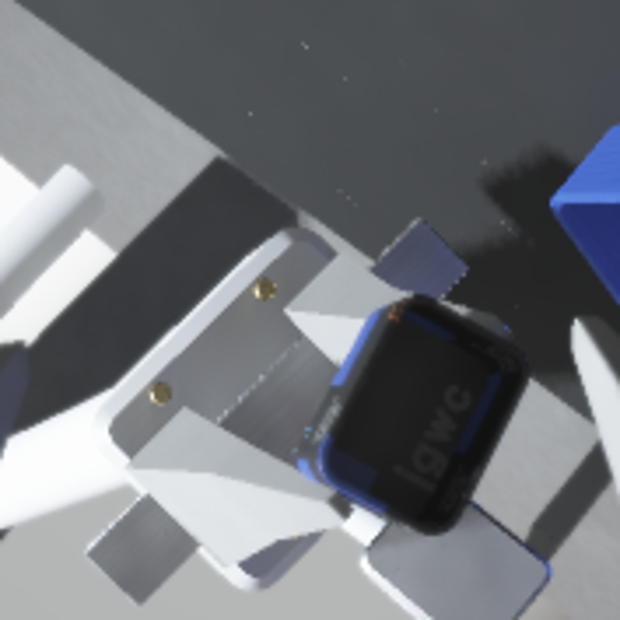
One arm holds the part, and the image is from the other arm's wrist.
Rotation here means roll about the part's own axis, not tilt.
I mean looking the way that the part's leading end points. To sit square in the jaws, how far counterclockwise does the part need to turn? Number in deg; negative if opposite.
16
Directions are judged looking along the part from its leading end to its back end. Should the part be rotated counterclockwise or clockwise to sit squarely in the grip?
Clockwise
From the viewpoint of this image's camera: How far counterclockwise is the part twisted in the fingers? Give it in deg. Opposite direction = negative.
16
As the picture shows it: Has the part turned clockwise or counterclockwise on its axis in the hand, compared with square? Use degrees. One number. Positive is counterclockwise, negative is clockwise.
16
